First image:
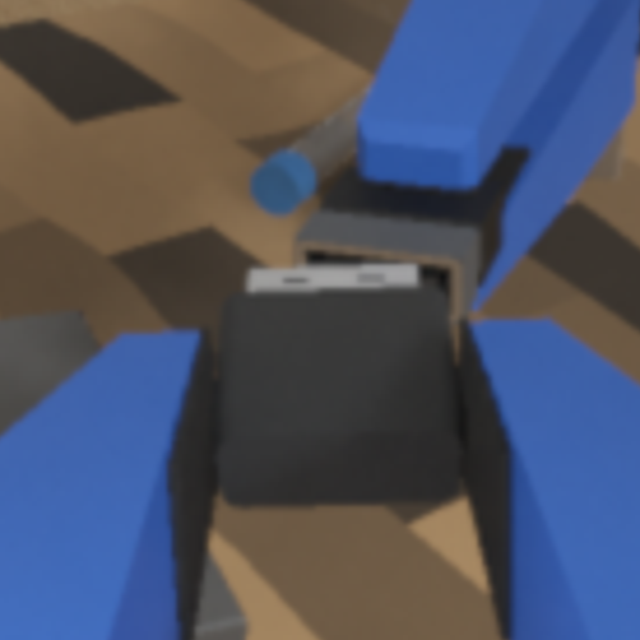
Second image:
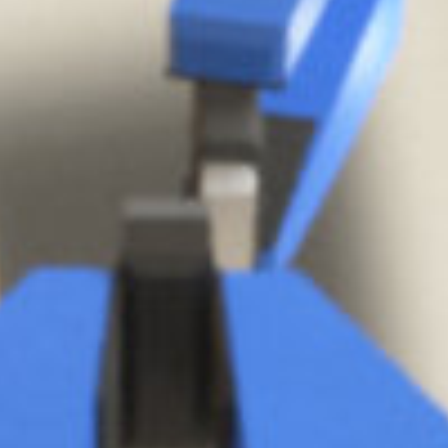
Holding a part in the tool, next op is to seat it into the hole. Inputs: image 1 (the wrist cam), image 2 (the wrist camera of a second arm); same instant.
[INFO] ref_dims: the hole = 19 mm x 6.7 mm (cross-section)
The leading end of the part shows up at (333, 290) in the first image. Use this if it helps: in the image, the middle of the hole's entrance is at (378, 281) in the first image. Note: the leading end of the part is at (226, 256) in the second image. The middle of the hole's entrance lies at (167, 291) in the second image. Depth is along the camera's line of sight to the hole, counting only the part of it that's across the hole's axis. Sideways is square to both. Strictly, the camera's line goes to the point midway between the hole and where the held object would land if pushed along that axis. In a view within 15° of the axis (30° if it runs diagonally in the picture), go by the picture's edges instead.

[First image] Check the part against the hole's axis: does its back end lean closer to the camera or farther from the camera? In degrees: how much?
10° closer

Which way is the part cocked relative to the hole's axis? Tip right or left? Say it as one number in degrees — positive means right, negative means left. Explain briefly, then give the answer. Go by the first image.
Tip at (333, 290)
30 mm back along its center line: (338, 440)
If it were straight, that would be at (237, 434)
The difference has a component of 88.2 px right
At about 10.27 px/mm, that's 88.2 / 10.27 = 8.6 mm
Its back end leans asin(8.6 / 30) = 17° that way, so its tip points left
Final answer: -17

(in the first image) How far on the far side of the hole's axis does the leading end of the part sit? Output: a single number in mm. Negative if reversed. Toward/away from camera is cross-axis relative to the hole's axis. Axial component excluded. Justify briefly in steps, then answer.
The first image: tip at (333, 290), hole at (378, 281)
The second image: tip at (226, 256), hole at (167, 291)
Let g be the gap along the axis, d the offset away from the first image's camera, and s the offset to the right in the first image
s ≈ -3.9 mm
In the first image it looks 3.5 mm out along the axis: 0.55 g + 0.84 d + 0.02 s = 3.5
In the second image it looks 4.6 mm out along the axis: 0.3 g - 0.49 d + 0.82 s = 4.6
Solving: g = 15.9 mm, d = -6.2 mm
Final answer: -6.2

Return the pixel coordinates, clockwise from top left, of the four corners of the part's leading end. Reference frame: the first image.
(249, 268), (416, 262), (416, 312), (252, 317)

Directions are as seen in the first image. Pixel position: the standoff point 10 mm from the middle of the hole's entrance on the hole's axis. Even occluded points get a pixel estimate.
(353, 320)

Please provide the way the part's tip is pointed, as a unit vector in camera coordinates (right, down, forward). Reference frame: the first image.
[-0.01, -0.52, 0.85]

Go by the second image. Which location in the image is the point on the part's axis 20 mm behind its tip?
(223, 172)

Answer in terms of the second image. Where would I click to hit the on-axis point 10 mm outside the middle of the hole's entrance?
(168, 267)

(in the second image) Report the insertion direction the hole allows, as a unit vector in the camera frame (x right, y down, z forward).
[-0.03, 0.31, -0.95]

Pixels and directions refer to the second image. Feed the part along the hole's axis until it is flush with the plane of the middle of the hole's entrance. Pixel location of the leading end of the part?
(230, 294)

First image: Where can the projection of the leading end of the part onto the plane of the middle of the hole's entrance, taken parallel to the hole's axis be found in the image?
(374, 228)
